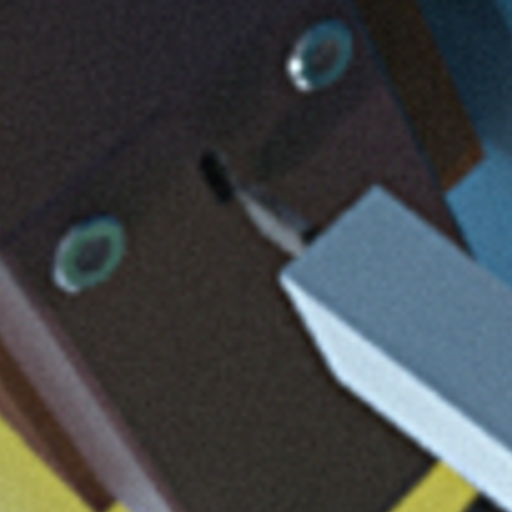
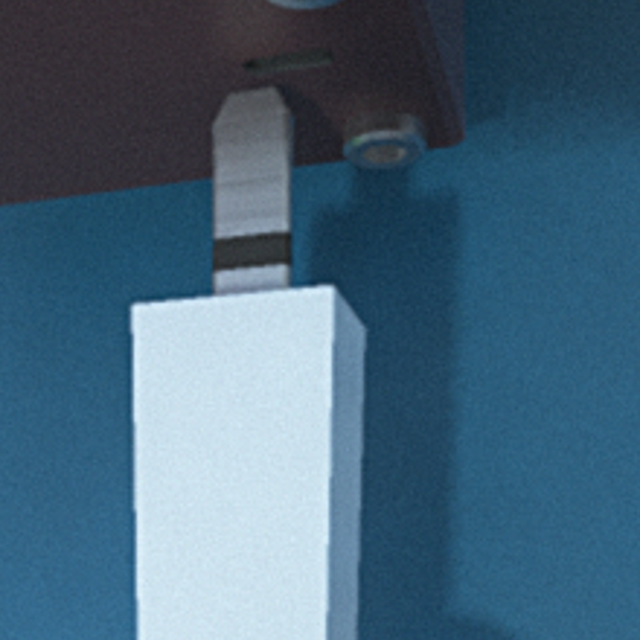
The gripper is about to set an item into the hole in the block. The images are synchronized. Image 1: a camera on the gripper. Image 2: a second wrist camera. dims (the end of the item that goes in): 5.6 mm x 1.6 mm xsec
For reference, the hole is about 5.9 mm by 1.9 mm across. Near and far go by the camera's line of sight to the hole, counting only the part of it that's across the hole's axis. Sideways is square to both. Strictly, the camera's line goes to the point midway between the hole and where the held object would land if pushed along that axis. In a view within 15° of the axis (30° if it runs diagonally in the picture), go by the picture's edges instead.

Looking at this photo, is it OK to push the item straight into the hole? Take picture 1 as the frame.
No. Shift the item 2.9 mm towards the camera. Then slide it straight in.

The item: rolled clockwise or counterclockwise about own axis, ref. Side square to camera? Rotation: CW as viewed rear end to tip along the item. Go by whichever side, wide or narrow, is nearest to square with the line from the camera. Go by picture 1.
Clockwise

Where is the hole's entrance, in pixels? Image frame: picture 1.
(218, 177)

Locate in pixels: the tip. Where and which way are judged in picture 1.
(247, 197)

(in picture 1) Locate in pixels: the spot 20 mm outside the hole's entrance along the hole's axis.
(356, 283)

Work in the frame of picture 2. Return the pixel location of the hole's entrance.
(288, 62)

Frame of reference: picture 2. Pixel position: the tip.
(253, 93)

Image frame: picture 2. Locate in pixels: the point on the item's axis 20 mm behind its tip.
(251, 374)

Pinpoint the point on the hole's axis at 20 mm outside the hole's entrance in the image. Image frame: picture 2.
(288, 348)

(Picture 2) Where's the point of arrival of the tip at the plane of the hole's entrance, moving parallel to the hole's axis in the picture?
(253, 74)

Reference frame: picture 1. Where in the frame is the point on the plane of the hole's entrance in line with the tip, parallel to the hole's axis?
(238, 190)

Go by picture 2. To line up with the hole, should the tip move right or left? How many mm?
2.4 mm right

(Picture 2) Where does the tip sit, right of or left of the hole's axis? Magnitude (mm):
2.4 mm left
